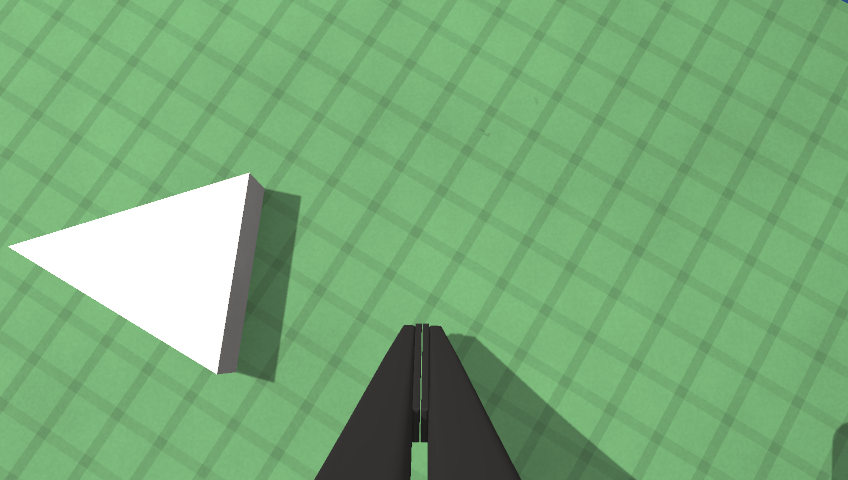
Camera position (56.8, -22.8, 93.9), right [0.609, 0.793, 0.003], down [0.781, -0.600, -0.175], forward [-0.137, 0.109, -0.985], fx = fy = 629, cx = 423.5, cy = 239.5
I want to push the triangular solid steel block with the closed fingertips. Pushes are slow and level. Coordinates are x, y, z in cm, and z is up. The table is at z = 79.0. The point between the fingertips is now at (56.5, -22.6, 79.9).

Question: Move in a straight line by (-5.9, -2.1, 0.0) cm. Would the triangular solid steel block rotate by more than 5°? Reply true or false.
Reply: true

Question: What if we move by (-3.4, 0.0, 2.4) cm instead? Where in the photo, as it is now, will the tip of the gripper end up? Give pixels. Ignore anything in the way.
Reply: (314, 193)
